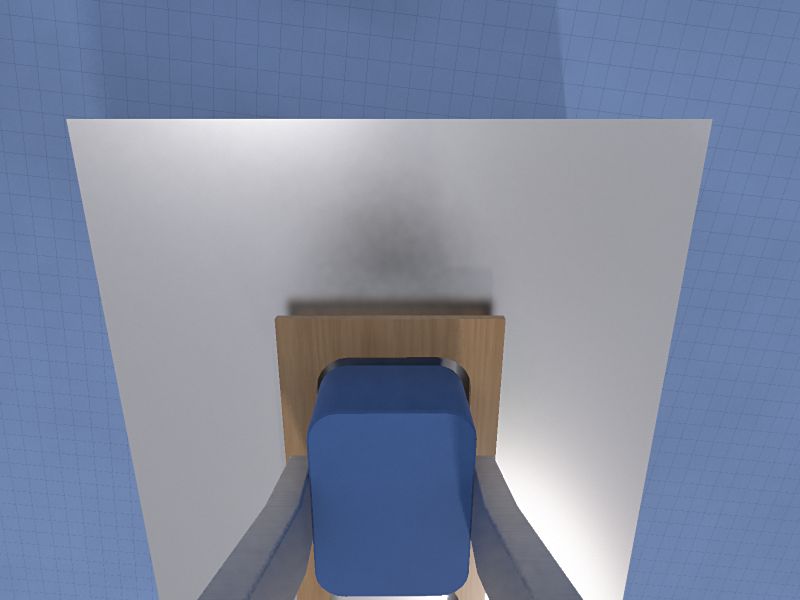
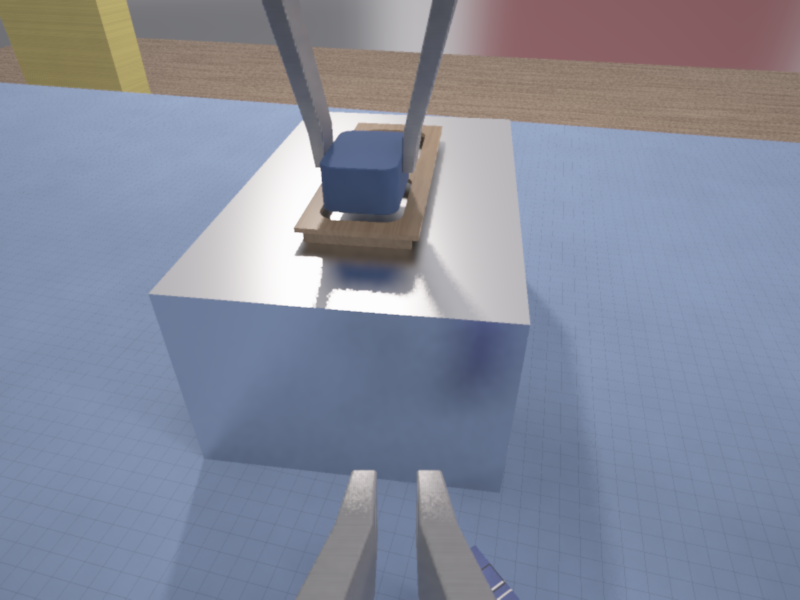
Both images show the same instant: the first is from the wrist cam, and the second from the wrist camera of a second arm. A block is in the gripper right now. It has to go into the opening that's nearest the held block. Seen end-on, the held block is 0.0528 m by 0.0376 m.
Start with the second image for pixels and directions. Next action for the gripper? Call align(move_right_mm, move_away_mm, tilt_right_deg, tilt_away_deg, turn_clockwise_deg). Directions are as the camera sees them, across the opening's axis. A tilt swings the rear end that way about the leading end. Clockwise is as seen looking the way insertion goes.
align(-0.2, 1.7, 0, 0, 0)
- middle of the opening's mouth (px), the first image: [393, 449]
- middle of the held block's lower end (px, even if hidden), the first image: [391, 451]
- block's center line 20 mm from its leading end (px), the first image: [391, 502]
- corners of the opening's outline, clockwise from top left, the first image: [314, 357], [472, 357], [463, 530], [324, 530]
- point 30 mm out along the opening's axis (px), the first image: [393, 528]
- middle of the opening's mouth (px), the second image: [368, 196]
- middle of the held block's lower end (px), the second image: [368, 191]
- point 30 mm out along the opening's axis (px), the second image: [366, 139]
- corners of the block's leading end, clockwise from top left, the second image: [344, 170], [409, 173], [396, 216], [321, 211]
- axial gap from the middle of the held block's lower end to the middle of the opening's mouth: 3.4 mm
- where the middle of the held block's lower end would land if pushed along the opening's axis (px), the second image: [368, 197]
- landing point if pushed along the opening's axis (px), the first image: [391, 444]
